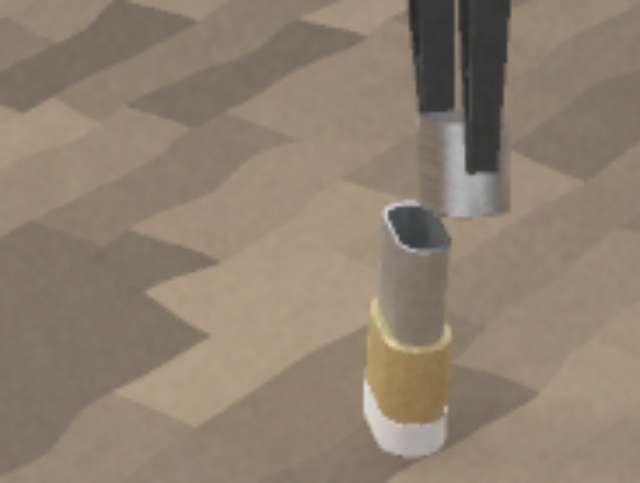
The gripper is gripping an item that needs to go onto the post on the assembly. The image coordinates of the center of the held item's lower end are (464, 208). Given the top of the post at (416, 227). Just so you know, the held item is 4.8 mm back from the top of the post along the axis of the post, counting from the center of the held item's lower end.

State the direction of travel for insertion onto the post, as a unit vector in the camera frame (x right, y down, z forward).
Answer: [0.02, 0.82, 0.57]

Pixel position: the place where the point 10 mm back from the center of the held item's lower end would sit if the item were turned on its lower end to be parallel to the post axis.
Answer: (467, 167)

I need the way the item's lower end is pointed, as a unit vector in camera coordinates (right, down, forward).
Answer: [0.05, 0.97, 0.22]

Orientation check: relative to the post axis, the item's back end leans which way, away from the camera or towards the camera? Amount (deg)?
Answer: 21° away

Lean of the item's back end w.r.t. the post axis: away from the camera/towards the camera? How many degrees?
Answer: 21° away

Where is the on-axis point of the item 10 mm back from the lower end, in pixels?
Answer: (463, 162)

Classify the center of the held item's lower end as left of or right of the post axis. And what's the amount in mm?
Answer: 10 mm right

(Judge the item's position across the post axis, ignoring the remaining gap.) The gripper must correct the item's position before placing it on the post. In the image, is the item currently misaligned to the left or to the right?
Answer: To the right

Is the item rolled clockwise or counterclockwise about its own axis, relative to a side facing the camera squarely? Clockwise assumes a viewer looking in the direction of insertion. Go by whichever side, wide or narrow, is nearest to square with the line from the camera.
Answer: counterclockwise
